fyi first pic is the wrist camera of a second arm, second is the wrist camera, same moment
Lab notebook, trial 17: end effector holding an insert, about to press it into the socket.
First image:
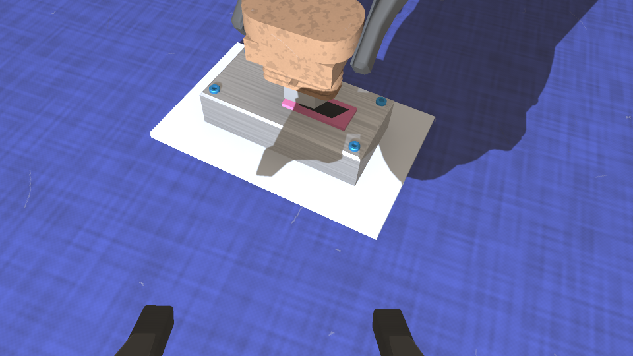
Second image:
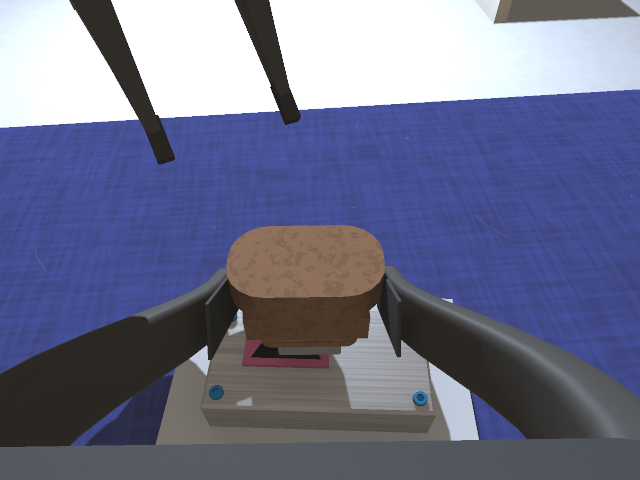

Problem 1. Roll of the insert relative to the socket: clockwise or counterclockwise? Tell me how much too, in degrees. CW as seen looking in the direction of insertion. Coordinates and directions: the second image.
3° counterclockwise
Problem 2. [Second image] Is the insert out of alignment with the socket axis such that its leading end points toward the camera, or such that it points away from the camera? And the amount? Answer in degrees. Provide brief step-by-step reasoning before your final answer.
If it were straight, the insert would be seen about 28° from end-on
It's seen about 31° from end-on
Its rear end leans 31 - 28 = 3° away from the camera, so its leading end points toward the camera
Final answer: 3° toward
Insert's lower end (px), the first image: (302, 98)
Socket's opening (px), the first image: (319, 105)
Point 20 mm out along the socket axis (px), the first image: (322, 74)
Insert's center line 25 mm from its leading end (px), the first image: (302, 60)
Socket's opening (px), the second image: (286, 347)
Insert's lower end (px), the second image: (309, 347)
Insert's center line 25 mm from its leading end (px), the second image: (308, 310)
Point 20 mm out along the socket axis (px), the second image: (283, 321)
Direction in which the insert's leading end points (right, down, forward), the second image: [0.01, 0.70, 0.71]
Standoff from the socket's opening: 0.4 mm
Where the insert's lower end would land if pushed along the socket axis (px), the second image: (309, 347)
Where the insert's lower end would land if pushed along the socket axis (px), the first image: (302, 99)
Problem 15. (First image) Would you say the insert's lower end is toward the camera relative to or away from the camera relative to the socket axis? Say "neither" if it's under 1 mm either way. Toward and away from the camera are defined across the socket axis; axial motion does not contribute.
Away
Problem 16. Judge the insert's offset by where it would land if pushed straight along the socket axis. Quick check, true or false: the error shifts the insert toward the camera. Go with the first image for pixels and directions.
False
